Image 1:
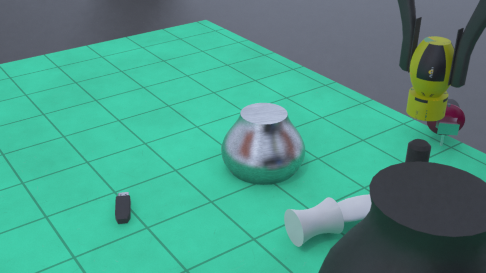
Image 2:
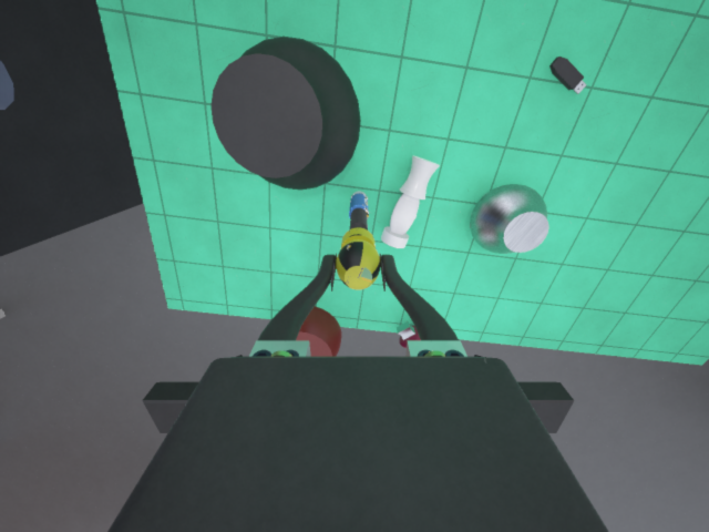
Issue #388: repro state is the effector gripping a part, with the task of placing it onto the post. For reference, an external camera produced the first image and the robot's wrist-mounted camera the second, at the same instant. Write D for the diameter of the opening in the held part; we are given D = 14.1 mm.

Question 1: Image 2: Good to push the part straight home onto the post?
Yes. It's lined up and straight, so guide it straight on.
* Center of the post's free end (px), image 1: (420, 142)
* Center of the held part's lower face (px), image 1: (425, 113)
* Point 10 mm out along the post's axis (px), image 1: (422, 127)
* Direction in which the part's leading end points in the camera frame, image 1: [0.00, 0.87, 0.49]
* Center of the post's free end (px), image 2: (358, 232)
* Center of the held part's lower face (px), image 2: (358, 243)
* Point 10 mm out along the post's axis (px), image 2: (358, 237)
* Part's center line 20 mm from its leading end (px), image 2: (358, 257)
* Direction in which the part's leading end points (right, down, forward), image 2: [0.00, -0.45, 0.89]
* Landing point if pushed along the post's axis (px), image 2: (358, 231)
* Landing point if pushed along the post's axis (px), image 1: (419, 143)
